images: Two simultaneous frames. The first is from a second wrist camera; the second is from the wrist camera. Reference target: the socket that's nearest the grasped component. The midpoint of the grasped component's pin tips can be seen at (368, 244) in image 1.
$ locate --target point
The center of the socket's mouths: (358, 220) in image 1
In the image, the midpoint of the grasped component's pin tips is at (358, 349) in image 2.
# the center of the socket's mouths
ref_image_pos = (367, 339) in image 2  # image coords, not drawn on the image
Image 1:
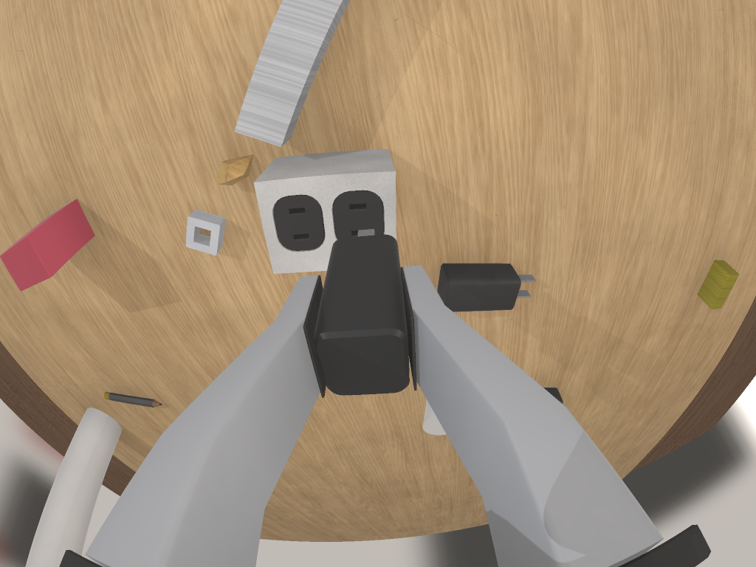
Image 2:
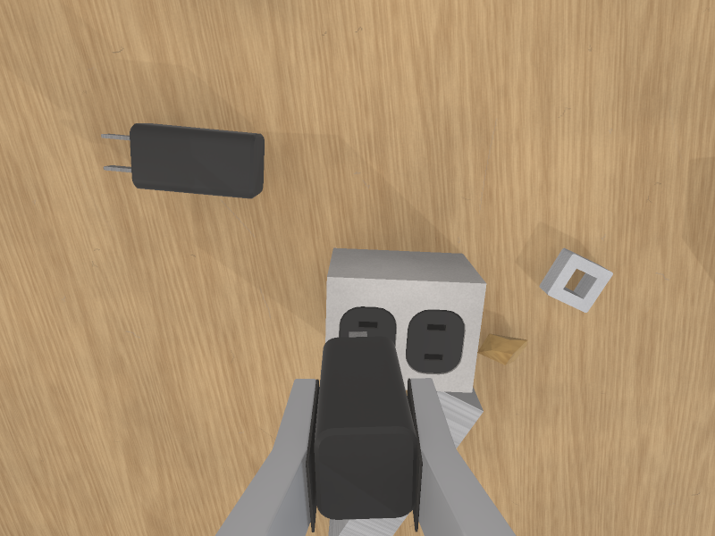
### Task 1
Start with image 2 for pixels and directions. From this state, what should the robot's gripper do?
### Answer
Tilt the grasped component's tail end 2° left, pivoting on its tip. Twist it 3° clockwise, as seen from its tail end. Move the grasped component 3 mm right and 4 mm away from the camera. Then guide it straight in.
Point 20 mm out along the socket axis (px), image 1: (358, 242)
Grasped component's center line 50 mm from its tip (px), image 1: (364, 333)
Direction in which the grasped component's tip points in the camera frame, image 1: [-0.01, -0.59, 0.81]
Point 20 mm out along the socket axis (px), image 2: (368, 365)
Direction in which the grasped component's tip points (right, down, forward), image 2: [-0.03, -0.29, 0.96]
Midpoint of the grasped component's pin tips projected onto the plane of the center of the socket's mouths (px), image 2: (358, 330)
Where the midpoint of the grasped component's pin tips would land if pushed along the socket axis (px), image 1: (367, 227)
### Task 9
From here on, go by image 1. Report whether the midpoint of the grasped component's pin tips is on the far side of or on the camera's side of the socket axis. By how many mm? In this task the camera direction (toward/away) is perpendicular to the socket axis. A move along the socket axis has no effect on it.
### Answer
Far side, 4 mm
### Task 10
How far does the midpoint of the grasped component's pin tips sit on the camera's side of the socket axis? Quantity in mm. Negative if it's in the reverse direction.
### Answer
-4
